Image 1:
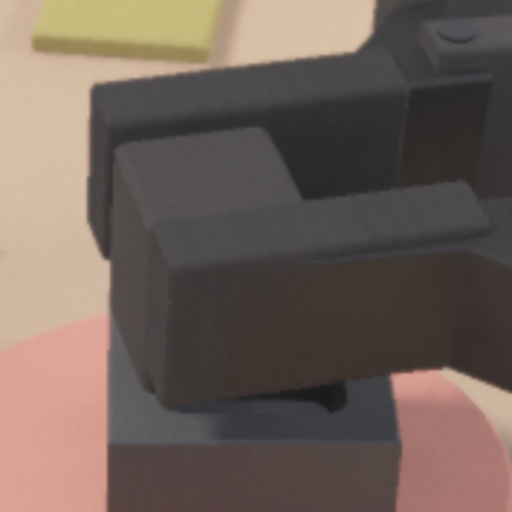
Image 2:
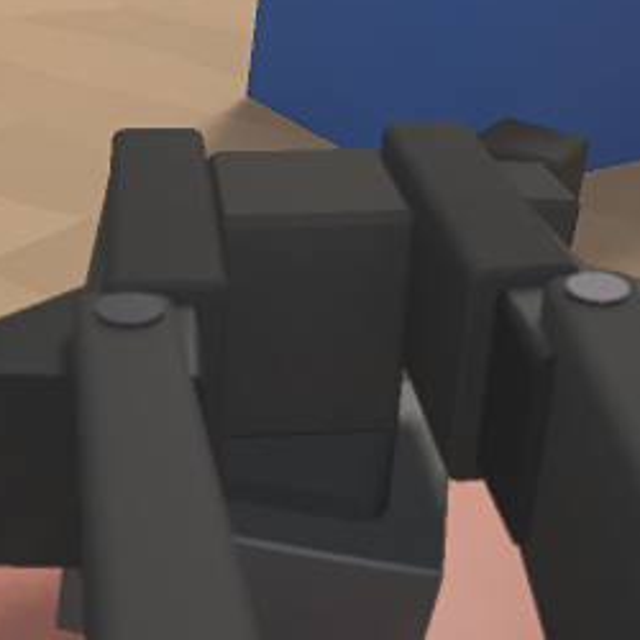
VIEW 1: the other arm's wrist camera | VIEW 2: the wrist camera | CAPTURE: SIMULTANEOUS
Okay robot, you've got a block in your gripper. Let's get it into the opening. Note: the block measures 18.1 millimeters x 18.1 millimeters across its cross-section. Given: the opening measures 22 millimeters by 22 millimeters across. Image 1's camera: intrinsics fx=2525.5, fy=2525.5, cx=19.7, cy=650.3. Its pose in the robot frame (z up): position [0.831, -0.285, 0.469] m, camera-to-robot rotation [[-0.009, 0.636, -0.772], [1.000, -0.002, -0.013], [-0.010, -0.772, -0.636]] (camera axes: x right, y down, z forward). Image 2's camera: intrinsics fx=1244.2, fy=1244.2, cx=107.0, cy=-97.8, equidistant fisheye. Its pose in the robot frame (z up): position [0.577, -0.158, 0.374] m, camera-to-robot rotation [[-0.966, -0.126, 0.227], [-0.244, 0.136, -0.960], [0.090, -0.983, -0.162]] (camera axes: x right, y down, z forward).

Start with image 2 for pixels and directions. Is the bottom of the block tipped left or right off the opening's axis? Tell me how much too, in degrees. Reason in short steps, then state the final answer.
Bottom at (295, 392)
20 mm back along its center line: (303, 211)
If it were straight, that would be at (325, 212)
The difference has a component of 21.6 px left
At about 10.56 px/mm, that's 21.6 / 10.56 = 2.0 mm
Its top leans asin(2.0 / 20) = 6° that way, so its bottom points right
=> right, 6°
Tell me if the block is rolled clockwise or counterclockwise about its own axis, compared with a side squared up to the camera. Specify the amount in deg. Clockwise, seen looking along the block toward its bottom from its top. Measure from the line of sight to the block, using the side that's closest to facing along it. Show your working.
Across its bottom, its midline runs from (214, 394) to (374, 388)
Square to the camera, that would run from (214, 388) to (375, 394)
So it's rolled about 8° counterclockwise
=> counterclockwise, 8°
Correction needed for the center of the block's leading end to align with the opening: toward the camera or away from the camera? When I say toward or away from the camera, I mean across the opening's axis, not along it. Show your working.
Image 2: bottom at (295, 392), opening at (282, 443)
Image 1: bottom at (199, 342), opening at (249, 361)
Let g be the gap along the axis, d the offset away from image 2's camera, and s the offset to the right in image 2
s ≈ 0.3 mm
In image 2 it looks 5.3 mm out along the axis: 0.84 g + 0.55 d = 5.3
In image 1 it looks -5.9 mm across the axis (right is positive): -0.99 d - 0.11 s = -5.9
Solving: g = 2.4 mm, d = 5.9 mm
=> toward
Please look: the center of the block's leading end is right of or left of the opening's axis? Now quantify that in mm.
right, 0.3 mm
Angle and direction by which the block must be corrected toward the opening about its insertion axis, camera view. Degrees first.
14° clockwise
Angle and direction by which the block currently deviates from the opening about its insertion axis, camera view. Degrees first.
14° counterclockwise
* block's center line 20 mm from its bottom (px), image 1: (209, 200)
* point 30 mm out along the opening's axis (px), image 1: (262, 130)
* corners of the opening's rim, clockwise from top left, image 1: (154, 310), (336, 312), (349, 414), (156, 412)
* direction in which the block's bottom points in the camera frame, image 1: [0.00, 0.70, 0.71]
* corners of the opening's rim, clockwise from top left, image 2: (194, 369), (400, 405), (385, 527), (145, 482)
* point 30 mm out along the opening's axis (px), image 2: (329, 159)
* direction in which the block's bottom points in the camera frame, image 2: [0.01, 0.99, 0.15]
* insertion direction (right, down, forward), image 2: [-0.09, 0.98, 0.16]
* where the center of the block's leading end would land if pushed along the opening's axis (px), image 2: (291, 413)
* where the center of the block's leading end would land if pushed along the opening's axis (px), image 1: (198, 360)
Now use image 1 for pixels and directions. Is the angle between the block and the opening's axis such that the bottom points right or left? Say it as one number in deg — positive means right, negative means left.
-1
